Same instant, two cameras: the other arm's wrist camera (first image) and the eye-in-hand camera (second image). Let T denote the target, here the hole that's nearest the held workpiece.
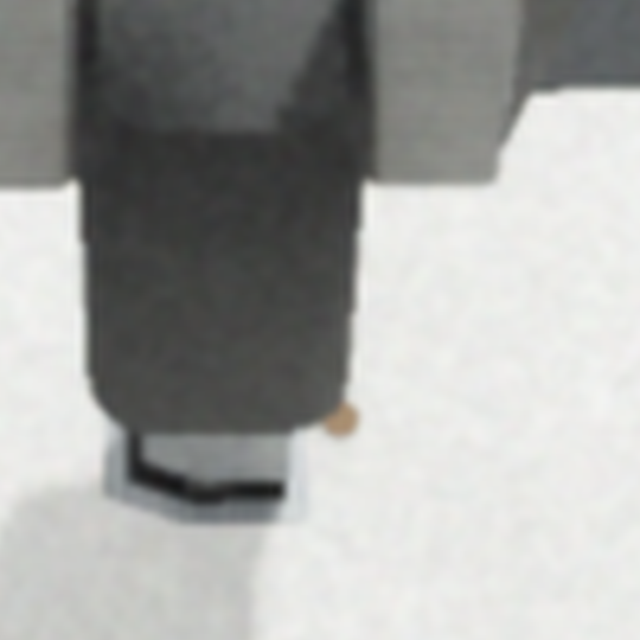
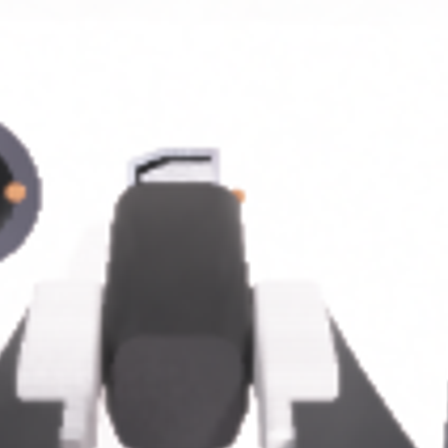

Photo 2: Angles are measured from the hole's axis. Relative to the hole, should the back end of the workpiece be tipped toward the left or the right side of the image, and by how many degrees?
Toward the left side, 3 degrees
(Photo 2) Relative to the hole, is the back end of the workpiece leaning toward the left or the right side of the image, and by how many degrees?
Toward the right side, 3 degrees
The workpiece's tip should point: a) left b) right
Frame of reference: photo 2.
b
